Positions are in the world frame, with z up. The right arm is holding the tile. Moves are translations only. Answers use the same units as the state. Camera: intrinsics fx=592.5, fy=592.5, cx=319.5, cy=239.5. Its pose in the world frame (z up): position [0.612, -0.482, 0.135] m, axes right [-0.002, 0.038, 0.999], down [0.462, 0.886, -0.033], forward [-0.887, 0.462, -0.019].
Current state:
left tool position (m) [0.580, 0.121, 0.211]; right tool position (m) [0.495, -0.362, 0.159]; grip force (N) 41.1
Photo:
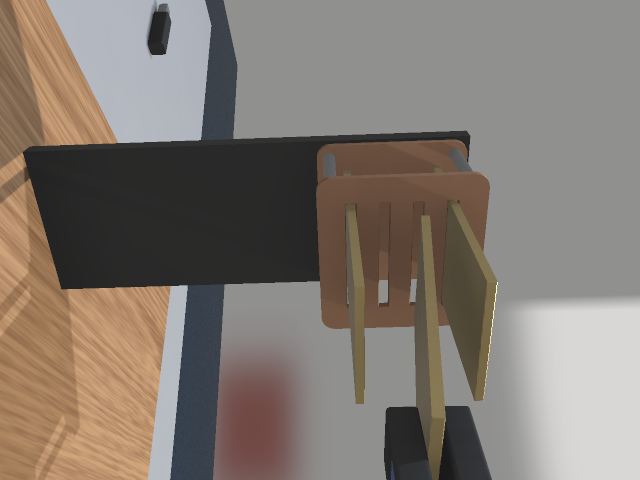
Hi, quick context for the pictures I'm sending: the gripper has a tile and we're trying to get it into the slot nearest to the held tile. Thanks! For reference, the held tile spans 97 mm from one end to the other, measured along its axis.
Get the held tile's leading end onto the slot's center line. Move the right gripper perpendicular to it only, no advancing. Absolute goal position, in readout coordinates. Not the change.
[0.495, -0.361, 0.159]
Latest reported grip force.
41.1 N
